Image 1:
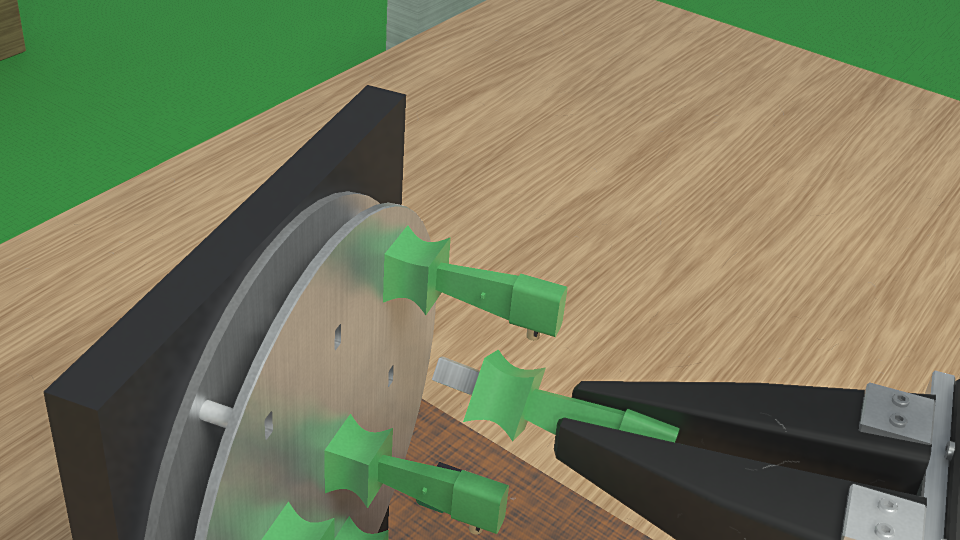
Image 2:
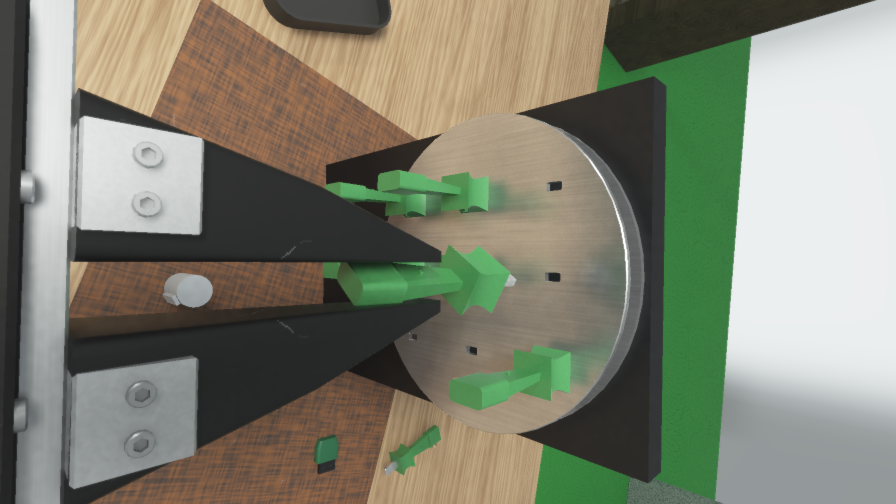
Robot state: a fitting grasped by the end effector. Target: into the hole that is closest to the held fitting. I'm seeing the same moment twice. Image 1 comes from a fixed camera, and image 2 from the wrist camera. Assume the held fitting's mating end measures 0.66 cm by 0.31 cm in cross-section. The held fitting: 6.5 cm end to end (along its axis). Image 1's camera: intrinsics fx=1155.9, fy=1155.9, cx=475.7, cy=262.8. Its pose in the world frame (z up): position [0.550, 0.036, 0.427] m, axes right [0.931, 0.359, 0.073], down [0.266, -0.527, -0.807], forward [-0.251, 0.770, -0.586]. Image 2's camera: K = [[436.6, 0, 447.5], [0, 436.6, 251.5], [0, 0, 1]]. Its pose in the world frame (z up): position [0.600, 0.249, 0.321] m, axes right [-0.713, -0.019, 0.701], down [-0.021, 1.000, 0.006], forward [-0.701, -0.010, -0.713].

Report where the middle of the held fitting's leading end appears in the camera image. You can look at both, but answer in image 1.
x=436, y=368
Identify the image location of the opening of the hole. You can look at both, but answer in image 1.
x=337, y=337
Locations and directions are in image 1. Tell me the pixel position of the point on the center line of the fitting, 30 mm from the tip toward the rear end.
x=540, y=407
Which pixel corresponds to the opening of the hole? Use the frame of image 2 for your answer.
x=552, y=277
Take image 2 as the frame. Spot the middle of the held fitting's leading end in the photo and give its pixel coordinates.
x=509, y=278
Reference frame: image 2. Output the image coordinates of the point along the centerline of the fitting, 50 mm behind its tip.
x=396, y=280
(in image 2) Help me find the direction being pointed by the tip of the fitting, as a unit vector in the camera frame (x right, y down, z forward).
[0.77, 0.02, 0.64]
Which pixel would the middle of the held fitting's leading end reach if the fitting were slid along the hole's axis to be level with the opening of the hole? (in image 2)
x=552, y=276
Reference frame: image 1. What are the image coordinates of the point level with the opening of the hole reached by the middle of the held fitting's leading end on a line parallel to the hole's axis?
x=337, y=336
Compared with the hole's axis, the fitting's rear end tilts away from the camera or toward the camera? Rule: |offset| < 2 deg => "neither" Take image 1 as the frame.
Away
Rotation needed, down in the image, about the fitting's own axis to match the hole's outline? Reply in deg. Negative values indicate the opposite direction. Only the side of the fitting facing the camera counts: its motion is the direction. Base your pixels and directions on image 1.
30.4
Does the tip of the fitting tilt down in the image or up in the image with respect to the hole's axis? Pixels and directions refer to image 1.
Up
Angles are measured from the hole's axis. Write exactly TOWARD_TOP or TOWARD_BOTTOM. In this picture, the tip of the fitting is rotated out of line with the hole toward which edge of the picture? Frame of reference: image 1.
TOWARD_TOP
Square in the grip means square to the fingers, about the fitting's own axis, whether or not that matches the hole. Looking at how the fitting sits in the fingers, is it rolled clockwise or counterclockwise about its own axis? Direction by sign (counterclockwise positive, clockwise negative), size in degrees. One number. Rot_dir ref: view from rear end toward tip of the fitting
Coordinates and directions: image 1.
-30.4
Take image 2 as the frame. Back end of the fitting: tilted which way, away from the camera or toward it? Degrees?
Away from the camera, 4.7°
